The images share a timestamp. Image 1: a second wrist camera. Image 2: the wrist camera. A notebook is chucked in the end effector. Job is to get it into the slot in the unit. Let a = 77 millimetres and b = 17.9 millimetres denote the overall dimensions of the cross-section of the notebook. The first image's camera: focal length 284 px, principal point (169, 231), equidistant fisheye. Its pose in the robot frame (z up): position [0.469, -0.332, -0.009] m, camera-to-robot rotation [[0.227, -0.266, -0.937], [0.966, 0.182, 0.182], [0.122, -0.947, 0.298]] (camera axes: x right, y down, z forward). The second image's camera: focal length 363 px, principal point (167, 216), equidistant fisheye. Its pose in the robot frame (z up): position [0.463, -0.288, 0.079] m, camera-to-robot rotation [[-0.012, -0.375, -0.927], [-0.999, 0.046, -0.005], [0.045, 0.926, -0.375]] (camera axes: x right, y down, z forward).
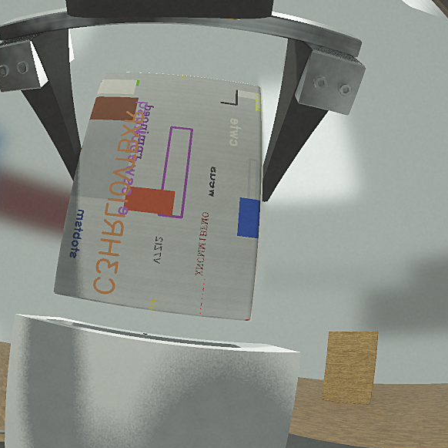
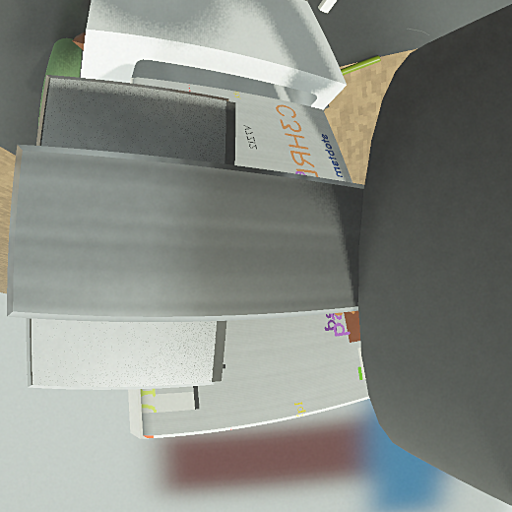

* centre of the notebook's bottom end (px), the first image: (150, 308)
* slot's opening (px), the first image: (141, 335)
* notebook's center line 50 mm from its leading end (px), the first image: (166, 186)
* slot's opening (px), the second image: (229, 91)
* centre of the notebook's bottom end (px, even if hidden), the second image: (230, 108)
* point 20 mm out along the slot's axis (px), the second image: (236, 131)
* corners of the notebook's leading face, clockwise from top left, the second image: (131, 76), (324, 109), (304, 136), (124, 111)
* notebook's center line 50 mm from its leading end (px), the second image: (257, 227)
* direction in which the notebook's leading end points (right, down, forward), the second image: [-0.06, -0.87, 0.48]
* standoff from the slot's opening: 12 mm
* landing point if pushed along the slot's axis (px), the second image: (226, 85)
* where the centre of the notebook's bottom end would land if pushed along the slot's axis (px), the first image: (146, 337)
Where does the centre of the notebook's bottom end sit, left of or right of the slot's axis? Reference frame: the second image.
left
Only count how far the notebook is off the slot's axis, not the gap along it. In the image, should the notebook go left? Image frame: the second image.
No
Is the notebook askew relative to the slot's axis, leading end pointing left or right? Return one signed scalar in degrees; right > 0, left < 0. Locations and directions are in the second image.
-3
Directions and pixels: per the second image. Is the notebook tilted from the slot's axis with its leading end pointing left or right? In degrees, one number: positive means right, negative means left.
-3
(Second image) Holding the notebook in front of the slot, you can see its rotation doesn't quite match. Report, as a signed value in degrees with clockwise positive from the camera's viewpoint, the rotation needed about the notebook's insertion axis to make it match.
+2 degrees
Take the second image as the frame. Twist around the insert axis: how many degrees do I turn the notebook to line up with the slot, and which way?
2°, clockwise
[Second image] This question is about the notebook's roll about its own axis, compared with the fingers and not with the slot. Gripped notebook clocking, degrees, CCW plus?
+2°
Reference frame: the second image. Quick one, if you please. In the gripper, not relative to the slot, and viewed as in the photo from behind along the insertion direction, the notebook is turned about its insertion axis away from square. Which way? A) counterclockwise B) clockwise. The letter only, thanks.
A
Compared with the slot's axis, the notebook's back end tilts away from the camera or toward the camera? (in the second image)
toward
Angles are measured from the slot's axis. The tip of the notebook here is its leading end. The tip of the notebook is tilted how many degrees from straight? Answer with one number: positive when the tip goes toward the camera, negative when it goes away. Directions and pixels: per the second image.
-6°
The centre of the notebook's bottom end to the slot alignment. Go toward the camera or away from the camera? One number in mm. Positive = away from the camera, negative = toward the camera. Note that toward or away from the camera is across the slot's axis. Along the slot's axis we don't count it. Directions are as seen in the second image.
+4
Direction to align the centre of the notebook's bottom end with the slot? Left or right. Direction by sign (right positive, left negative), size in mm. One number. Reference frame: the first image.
-2
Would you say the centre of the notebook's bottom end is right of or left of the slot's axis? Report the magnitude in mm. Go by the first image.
right, 2 mm
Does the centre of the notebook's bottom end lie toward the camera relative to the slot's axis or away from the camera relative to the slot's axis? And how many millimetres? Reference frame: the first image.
toward, 3 mm
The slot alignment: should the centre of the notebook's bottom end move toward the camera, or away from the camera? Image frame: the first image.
away
